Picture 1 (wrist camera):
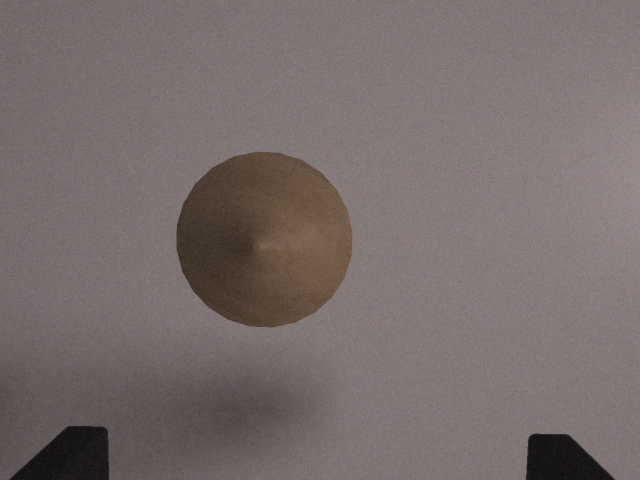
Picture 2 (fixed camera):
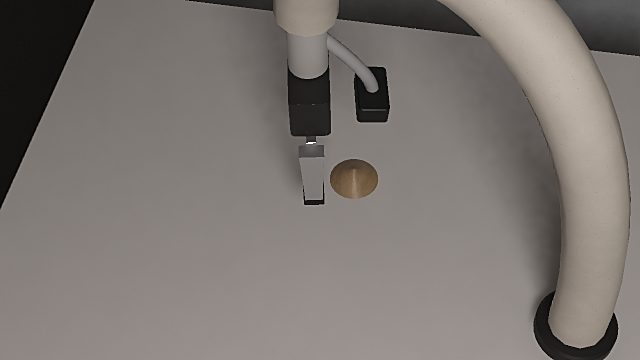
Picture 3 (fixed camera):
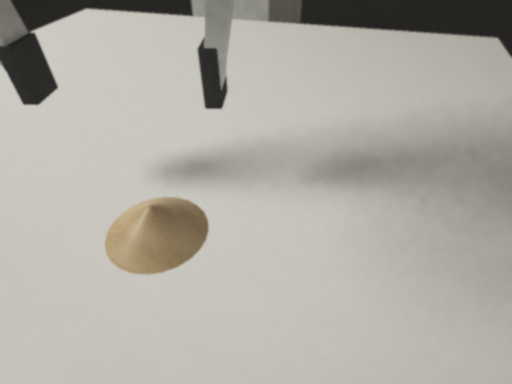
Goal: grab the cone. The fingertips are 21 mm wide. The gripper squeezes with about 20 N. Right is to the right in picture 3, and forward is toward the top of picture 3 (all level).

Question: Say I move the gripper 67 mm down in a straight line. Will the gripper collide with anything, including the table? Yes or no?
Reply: Yes
